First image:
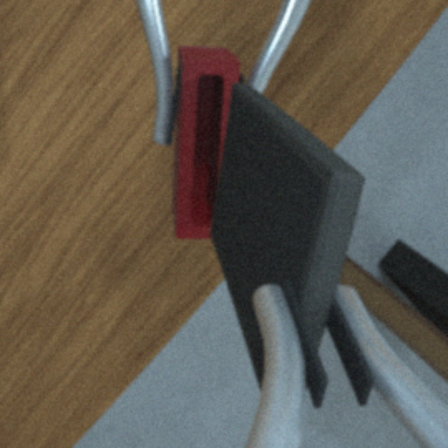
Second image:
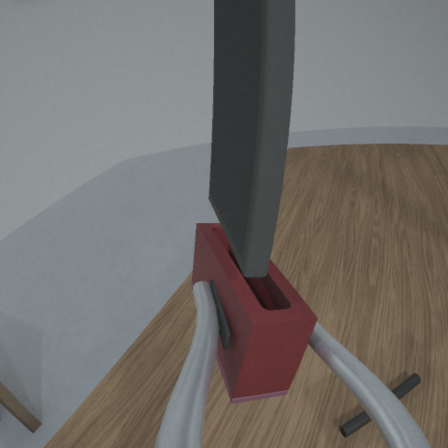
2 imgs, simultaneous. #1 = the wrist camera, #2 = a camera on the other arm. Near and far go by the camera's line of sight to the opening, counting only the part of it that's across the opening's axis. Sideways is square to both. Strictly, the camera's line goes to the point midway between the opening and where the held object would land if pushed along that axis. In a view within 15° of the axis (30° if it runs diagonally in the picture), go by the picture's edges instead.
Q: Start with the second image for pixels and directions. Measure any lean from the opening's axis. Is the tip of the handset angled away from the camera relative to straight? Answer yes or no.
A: yes
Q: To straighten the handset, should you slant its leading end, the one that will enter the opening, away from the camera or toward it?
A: toward
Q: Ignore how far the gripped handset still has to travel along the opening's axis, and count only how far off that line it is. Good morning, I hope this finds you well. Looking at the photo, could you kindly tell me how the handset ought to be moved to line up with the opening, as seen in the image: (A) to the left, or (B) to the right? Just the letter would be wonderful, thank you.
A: B
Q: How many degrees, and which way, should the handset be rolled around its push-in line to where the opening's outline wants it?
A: 5° counterclockwise.
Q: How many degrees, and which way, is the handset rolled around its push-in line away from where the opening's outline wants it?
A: 5° clockwise.
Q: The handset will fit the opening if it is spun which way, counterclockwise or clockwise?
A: counterclockwise
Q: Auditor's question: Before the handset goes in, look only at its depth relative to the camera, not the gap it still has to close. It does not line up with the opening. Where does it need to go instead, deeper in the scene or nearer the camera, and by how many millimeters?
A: Deeper in the scene, 4.5 mm
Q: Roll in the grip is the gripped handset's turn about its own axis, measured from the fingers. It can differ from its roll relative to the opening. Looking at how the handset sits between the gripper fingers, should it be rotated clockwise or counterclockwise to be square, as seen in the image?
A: Counterclockwise
